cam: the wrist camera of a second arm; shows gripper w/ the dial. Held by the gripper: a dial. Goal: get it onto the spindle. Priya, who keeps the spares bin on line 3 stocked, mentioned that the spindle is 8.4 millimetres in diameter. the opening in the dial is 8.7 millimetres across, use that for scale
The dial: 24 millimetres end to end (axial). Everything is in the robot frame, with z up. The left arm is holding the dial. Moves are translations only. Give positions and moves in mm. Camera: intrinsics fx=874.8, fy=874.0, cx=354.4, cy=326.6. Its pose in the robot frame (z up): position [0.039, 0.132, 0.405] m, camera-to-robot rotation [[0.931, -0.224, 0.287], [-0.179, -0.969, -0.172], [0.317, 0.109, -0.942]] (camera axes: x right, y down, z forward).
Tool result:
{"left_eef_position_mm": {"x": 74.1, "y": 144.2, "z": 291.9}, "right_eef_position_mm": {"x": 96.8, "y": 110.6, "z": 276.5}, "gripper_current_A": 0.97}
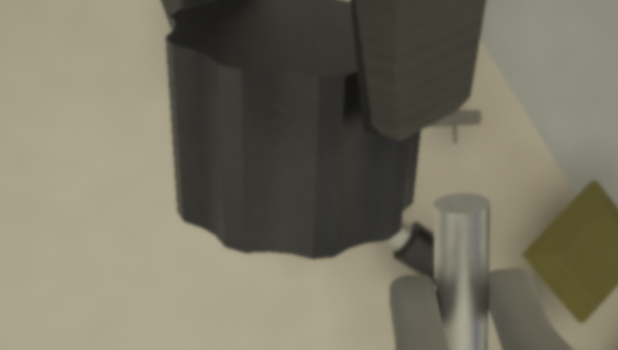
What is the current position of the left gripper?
{"x": 74.1, "y": 144.2, "z": 291.9}

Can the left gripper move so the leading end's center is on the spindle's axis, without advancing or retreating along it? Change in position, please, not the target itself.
{"x": 24.8, "y": -0.9, "z": 2.4}
